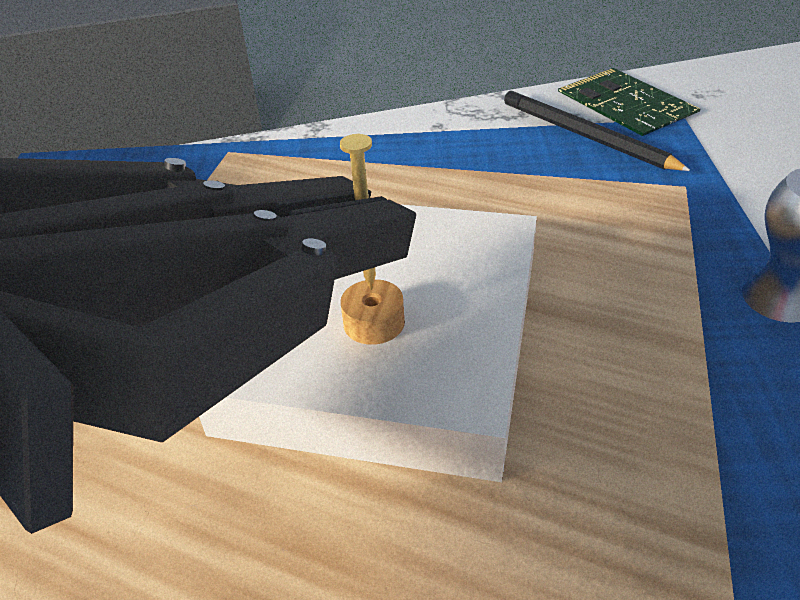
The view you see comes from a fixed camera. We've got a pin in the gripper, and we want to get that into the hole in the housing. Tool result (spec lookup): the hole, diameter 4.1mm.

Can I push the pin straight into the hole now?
Yes. It's lined up and straight, so push it straight in.

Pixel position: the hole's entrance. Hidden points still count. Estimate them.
(371, 299)

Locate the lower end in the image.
(371, 289)

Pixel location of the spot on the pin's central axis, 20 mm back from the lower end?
(365, 230)

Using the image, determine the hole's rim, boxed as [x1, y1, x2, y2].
[364, 294, 379, 304]

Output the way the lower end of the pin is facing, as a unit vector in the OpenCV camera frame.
[0.05, 0.75, 0.66]

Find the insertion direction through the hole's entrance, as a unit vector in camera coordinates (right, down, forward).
[0.05, 0.74, 0.67]

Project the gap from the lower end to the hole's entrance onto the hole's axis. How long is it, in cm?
0.37 cm

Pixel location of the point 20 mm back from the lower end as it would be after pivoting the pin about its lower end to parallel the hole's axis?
(365, 230)

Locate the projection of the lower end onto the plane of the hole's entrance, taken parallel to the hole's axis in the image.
(372, 299)
